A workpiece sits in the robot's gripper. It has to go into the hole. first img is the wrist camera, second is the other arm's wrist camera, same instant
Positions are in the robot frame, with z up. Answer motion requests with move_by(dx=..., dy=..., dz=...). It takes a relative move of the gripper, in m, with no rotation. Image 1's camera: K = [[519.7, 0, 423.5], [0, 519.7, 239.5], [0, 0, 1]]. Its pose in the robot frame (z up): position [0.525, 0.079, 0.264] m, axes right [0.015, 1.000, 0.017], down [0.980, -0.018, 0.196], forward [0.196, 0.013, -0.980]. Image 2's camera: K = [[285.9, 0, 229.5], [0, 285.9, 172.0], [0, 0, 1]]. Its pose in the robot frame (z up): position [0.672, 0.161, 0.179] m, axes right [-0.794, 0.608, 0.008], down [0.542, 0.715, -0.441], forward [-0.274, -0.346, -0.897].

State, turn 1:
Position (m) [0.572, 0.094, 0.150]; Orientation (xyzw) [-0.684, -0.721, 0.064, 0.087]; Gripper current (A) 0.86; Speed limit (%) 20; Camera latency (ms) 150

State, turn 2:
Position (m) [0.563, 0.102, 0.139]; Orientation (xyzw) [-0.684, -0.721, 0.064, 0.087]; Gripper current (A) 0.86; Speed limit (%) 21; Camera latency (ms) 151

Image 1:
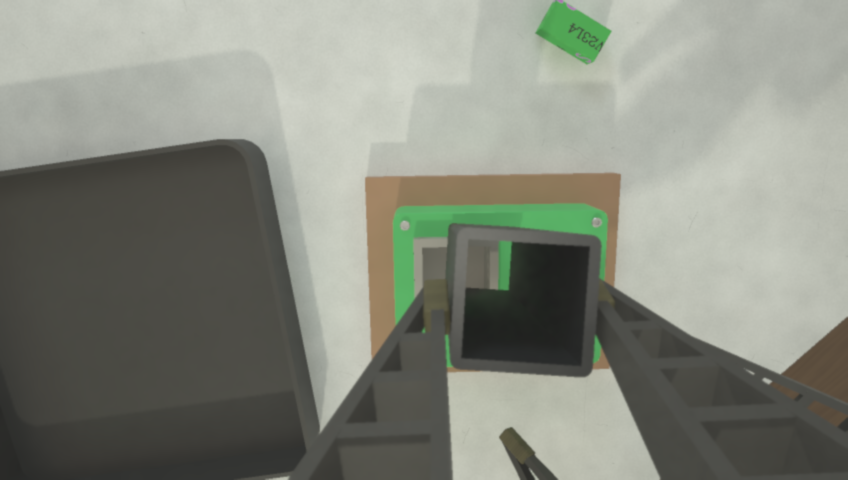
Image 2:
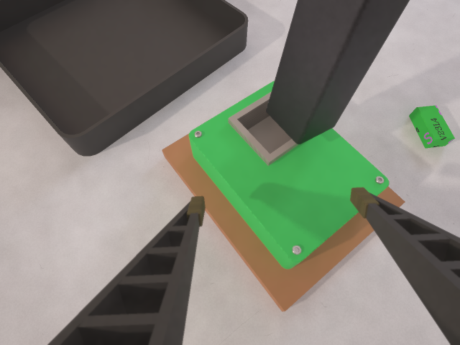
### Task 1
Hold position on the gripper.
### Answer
move_by(dx=0.000, dy=0.000, dz=0.000)

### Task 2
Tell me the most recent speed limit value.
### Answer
21%

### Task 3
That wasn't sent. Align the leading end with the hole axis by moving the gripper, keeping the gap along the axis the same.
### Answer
move_by(dx=0.011, dy=-0.010, dz=0.000)
